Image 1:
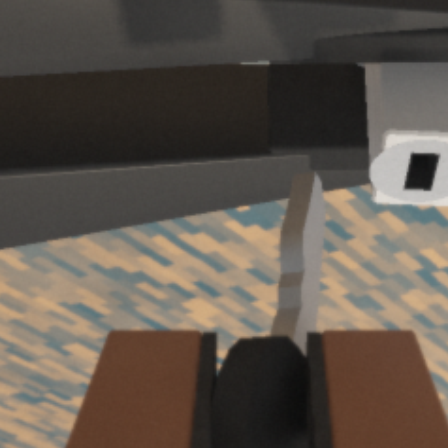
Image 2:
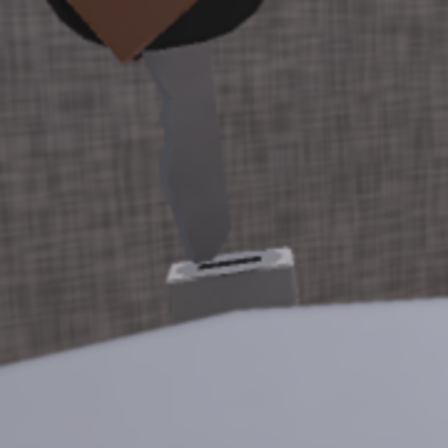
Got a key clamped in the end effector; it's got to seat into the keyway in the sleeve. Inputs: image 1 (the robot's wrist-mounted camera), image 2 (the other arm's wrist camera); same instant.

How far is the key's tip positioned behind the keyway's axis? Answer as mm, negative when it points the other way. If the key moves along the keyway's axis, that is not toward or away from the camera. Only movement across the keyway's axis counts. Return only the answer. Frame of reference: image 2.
-14.2

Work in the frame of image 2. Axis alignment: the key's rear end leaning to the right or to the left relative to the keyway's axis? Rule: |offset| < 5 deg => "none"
none

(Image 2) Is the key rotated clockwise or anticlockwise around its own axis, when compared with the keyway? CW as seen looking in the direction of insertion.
anticlockwise

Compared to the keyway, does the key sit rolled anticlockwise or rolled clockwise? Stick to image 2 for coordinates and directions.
anticlockwise

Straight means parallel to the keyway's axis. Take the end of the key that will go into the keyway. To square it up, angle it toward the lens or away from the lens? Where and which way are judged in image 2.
Toward the lens

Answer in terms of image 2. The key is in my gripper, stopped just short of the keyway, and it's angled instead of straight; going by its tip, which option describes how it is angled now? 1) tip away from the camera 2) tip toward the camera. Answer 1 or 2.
1

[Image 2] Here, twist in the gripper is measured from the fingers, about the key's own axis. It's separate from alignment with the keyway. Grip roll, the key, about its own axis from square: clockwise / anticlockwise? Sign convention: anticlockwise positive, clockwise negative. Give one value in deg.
+21
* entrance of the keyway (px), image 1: (421, 171)
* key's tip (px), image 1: (307, 178)
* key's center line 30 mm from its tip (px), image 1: (282, 426)
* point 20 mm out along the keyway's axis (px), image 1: (435, 320)
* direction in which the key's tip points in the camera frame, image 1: [0.11, -0.71, 0.70]
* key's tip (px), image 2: (200, 259)
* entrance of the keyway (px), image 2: (229, 263)
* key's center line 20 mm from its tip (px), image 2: (176, 73)
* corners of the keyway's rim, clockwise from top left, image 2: (198, 265), (261, 256), (261, 261), (196, 270)
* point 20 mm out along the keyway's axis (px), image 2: (204, 93)
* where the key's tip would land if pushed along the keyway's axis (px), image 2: (205, 290)
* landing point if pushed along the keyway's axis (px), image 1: (307, 154)

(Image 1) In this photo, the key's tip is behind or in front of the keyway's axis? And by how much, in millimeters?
in front, 4.2 mm
